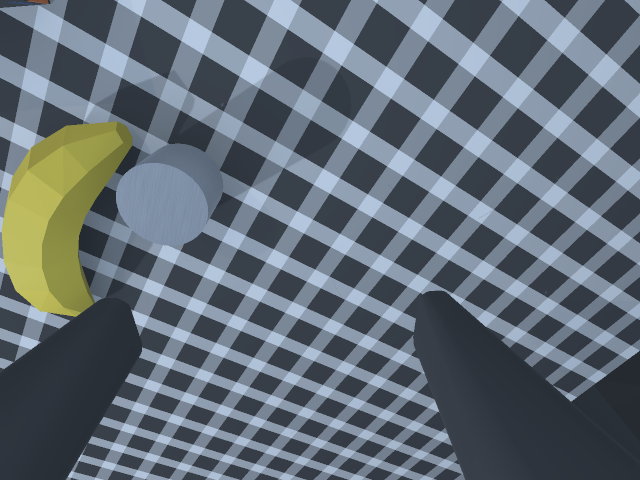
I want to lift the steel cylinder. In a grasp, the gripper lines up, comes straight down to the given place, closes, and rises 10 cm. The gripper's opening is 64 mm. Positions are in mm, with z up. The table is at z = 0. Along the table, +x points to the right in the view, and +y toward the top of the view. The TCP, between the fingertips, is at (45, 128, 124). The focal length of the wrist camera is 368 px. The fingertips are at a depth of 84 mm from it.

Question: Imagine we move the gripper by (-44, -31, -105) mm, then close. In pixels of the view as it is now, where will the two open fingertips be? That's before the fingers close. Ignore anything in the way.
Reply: (148, 233) and (272, 231)

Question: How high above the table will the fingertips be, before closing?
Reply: 19 mm

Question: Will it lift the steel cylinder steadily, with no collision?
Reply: No
